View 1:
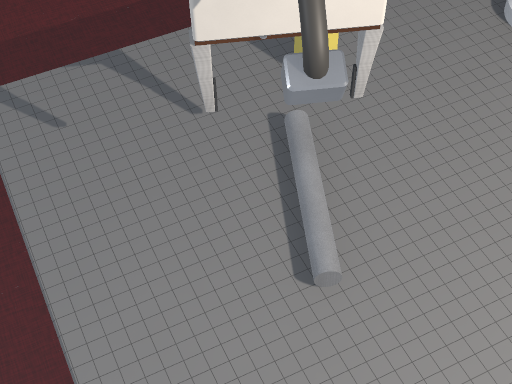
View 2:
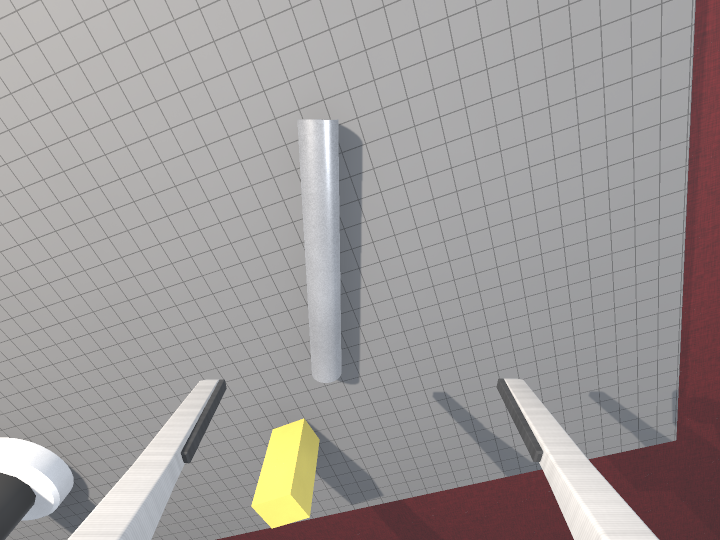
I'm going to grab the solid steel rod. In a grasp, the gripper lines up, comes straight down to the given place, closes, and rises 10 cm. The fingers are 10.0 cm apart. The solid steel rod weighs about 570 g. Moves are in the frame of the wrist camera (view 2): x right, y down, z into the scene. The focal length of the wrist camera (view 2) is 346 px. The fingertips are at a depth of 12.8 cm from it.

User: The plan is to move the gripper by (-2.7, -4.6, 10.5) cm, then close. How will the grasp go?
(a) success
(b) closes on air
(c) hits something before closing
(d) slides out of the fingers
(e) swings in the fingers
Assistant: a

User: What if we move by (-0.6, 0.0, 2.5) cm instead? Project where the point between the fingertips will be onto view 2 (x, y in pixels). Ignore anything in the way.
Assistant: (347, 364)

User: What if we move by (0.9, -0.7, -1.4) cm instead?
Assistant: (388, 374)

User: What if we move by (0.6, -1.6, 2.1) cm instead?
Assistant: (374, 330)

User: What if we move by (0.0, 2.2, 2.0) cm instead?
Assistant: (361, 420)
